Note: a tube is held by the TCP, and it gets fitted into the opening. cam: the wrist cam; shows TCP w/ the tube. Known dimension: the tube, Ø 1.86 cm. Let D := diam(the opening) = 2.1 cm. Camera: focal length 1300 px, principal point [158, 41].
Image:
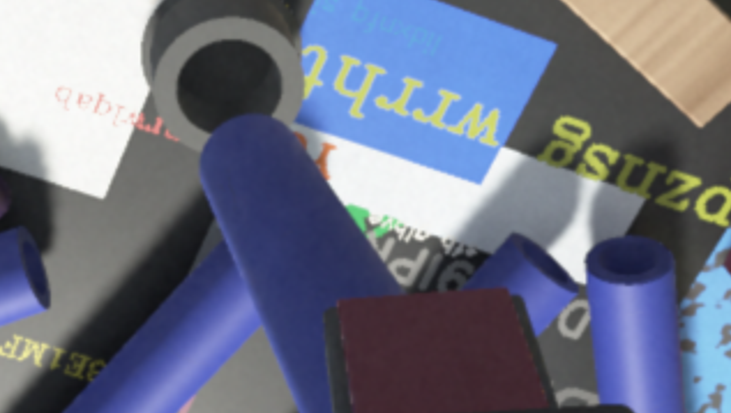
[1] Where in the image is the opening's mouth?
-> [229, 88]

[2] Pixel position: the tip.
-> [251, 165]

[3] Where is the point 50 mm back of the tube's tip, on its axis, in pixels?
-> [319, 287]

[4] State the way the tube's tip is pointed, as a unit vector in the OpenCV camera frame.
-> [-0.12, -0.24, 0.96]

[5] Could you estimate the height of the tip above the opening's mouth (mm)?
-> 30 mm

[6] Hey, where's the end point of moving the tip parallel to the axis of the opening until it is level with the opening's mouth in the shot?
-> [234, 92]

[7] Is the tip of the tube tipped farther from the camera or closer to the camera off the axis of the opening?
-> farther

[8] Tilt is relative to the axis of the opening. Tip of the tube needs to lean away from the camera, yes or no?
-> No

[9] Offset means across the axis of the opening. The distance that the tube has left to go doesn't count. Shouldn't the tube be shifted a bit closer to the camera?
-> Yes

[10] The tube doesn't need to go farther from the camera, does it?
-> No, it doesn't.

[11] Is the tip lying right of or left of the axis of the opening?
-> right

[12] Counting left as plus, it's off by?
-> -1 mm
